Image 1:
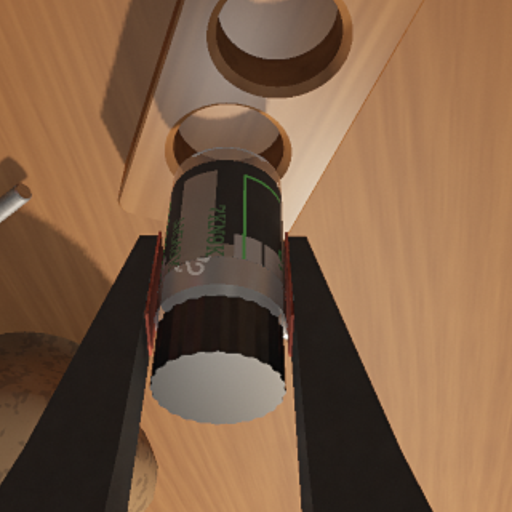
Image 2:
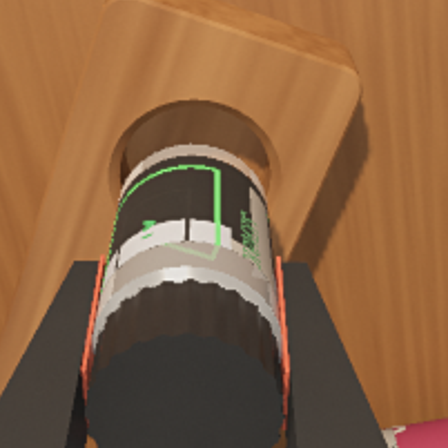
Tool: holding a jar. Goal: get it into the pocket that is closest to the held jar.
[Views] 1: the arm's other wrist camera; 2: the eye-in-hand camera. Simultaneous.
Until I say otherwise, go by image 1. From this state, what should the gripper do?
It's lined up and straight, so guide it straight in.

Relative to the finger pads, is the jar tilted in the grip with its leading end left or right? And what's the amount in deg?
0°
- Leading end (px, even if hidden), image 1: (227, 182)
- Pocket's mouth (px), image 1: (228, 154)
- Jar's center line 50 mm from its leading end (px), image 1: (219, 363)
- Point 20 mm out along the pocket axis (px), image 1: (226, 209)
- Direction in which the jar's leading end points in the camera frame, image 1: [0.02, -0.66, 0.76]
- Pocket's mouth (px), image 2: (194, 180)
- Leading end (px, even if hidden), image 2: (193, 207)
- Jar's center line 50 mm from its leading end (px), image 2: (185, 387)
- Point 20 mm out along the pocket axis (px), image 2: (192, 232)
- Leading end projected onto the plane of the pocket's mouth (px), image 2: (194, 180)
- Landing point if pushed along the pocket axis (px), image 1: (228, 154)

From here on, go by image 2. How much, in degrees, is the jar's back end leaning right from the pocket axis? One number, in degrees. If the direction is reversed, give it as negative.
0
